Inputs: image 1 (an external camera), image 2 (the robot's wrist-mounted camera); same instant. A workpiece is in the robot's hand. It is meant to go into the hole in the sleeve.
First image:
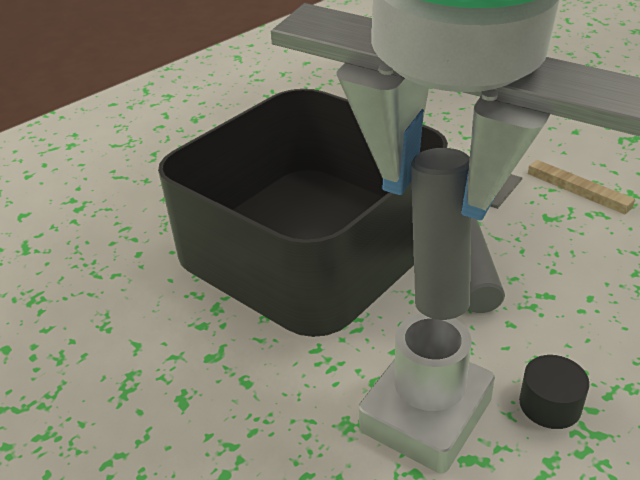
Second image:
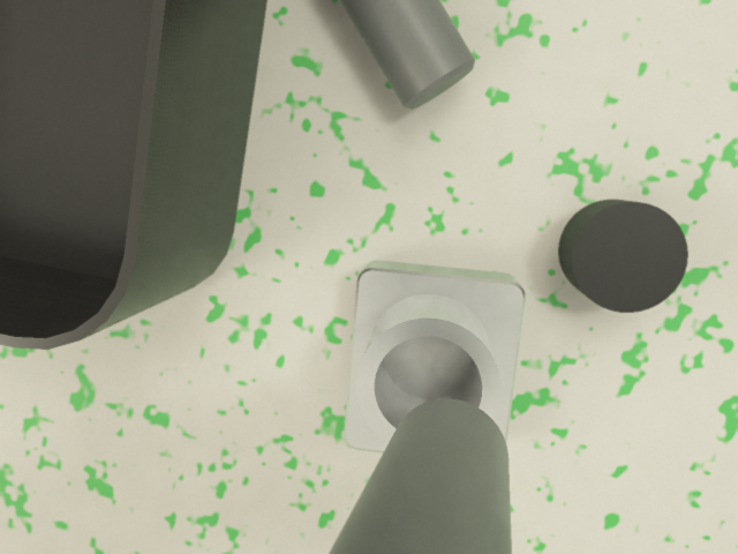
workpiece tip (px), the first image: [442, 305]
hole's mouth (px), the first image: [433, 338]
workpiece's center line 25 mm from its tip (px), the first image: [442, 255]
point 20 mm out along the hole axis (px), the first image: [435, 306]
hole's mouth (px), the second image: [427, 388]
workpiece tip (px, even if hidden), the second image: [449, 454]
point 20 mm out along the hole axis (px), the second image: [426, 420]
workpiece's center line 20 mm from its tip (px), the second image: [439, 494]
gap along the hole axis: 26 mm
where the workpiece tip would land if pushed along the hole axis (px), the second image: [446, 406]
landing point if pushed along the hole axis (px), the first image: [438, 347]
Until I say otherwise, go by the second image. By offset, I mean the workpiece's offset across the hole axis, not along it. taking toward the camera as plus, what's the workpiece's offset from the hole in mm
-4 mm
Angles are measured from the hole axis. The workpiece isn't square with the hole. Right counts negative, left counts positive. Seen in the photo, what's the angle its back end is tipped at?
5.8°
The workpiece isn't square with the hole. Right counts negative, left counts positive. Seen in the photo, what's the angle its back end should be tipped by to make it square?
-5.8°
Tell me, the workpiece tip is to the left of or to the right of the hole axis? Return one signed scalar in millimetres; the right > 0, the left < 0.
4
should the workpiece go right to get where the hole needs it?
no
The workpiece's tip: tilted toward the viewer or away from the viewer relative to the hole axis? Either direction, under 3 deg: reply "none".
away
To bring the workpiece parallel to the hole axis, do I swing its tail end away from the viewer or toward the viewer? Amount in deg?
5.5 deg away
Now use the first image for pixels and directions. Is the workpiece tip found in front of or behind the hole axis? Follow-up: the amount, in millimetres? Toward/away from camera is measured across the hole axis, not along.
6 mm in front
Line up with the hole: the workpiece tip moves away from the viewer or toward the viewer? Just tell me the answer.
away
